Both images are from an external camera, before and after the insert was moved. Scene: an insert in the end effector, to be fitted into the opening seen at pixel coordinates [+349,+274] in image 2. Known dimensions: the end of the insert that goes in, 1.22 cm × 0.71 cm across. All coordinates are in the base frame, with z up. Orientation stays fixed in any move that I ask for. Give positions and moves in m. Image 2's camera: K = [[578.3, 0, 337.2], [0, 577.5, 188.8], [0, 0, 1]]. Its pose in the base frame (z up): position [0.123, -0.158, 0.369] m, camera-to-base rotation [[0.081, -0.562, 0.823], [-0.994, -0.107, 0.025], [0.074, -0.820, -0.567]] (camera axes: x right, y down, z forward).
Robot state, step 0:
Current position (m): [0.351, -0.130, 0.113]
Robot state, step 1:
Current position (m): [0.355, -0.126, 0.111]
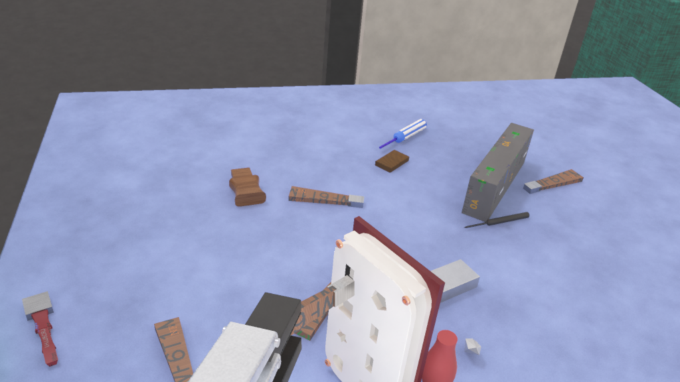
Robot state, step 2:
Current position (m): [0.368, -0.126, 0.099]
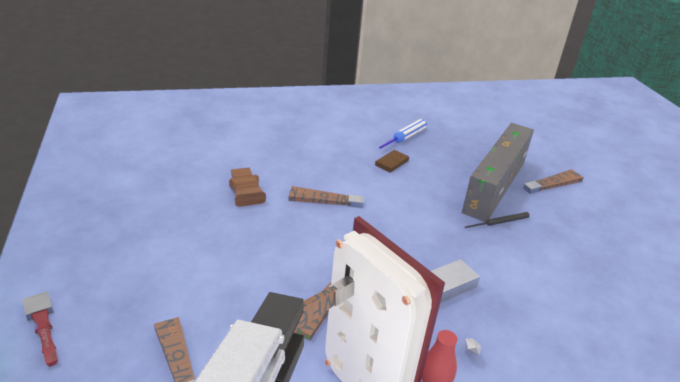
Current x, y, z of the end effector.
[0.368, -0.126, 0.099]
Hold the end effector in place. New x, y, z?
[0.368, -0.126, 0.099]
